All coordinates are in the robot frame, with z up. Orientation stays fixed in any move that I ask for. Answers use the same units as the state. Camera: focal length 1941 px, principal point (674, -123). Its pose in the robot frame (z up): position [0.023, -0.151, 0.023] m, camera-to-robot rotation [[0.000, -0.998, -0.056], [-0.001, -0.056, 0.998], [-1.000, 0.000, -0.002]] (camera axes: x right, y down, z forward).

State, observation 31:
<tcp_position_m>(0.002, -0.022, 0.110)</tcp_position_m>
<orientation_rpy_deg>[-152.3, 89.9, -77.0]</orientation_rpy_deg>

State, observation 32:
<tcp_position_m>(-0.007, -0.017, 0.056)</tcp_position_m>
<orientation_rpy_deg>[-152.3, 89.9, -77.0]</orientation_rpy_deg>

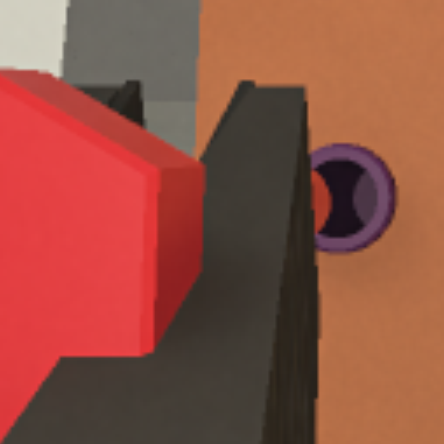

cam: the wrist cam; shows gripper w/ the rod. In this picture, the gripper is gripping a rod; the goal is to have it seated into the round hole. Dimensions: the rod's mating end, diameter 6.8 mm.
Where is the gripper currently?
(-0.007, -0.017, 0.056)
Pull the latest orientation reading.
[-152.3, 89.9, -77.0]
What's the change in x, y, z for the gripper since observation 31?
(-0.009, 0.005, -0.054)
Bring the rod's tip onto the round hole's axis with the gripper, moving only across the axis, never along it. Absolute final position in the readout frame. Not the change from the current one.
(-0.007, -0.017, 0.057)
